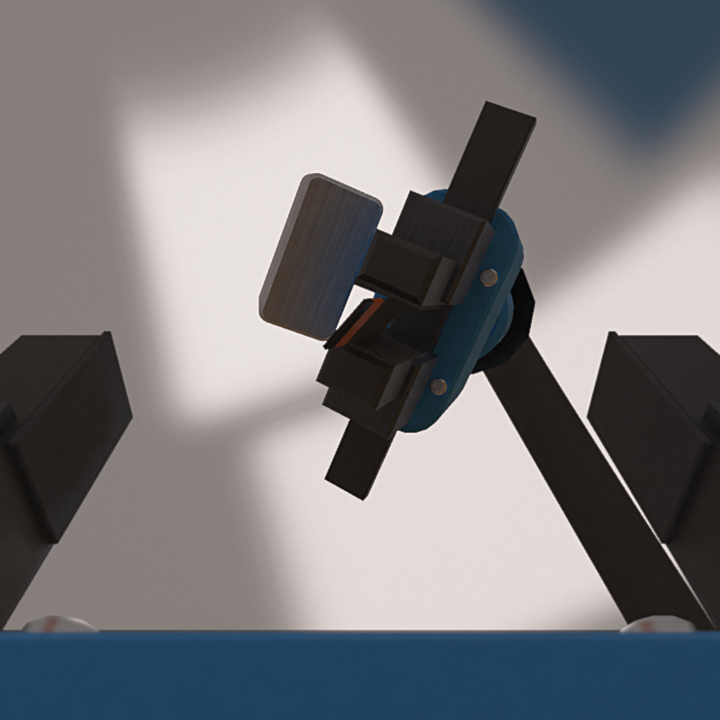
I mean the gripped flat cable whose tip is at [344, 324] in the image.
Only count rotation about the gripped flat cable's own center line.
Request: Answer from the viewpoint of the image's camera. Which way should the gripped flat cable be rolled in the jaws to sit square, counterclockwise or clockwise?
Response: counterclockwise

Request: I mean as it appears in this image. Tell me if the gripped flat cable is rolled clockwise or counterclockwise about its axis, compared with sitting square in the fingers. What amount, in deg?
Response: 20° clockwise

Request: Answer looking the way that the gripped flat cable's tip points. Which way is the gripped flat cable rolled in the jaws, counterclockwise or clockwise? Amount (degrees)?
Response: 20° counterclockwise

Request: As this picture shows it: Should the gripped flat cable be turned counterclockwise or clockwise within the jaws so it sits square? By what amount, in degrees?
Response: 20° counterclockwise
